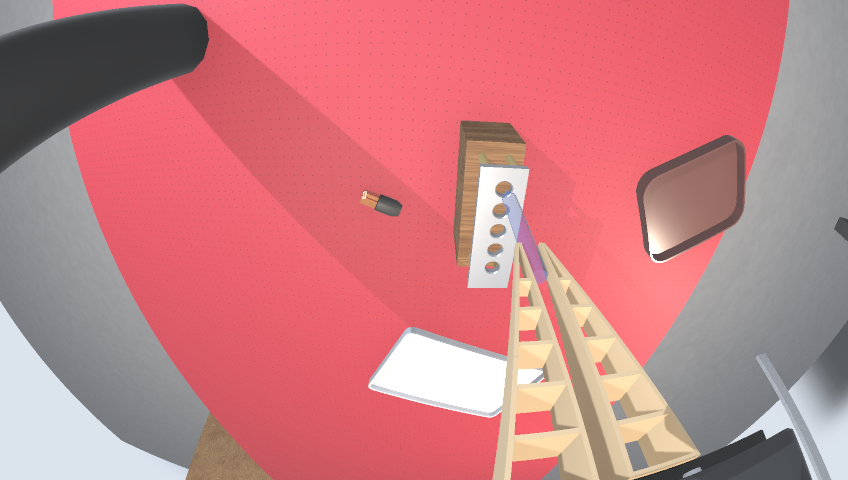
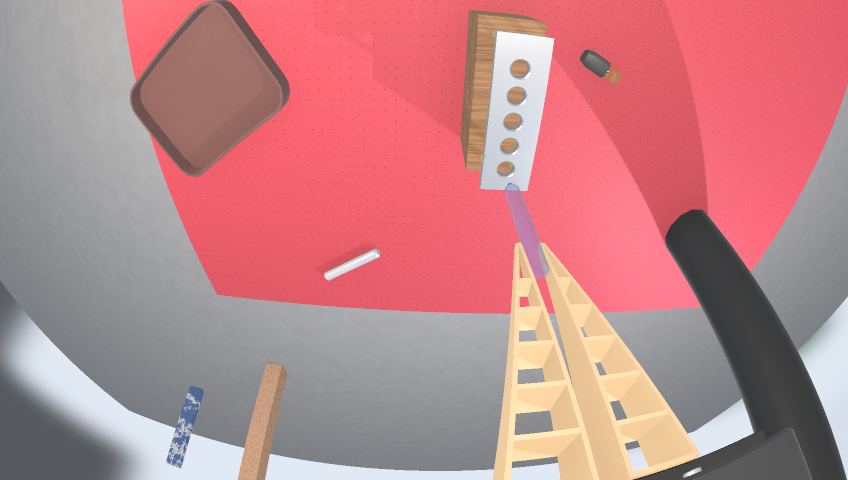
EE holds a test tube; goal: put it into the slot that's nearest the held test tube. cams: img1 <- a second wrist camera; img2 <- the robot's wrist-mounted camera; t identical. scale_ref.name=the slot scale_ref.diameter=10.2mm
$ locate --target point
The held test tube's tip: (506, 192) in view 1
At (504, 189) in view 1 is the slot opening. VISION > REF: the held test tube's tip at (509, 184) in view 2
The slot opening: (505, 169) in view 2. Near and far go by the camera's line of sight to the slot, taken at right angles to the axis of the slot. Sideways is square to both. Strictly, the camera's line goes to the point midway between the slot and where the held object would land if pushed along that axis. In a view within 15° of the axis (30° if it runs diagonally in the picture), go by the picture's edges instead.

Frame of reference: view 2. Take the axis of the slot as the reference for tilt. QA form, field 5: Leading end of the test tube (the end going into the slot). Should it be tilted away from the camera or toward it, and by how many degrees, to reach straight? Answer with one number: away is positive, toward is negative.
-2.6°

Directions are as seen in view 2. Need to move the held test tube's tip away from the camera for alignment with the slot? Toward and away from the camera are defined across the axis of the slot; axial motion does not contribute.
No
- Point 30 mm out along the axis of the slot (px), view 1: (514, 213)
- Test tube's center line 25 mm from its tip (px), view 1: (515, 215)
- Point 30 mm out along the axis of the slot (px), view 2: (515, 198)
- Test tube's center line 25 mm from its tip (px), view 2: (518, 207)
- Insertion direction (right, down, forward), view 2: [0.00, -0.66, 0.75]
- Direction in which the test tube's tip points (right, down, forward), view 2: [0.01, -0.62, 0.78]
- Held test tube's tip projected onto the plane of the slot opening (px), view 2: (506, 174)
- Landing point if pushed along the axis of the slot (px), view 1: (503, 184)
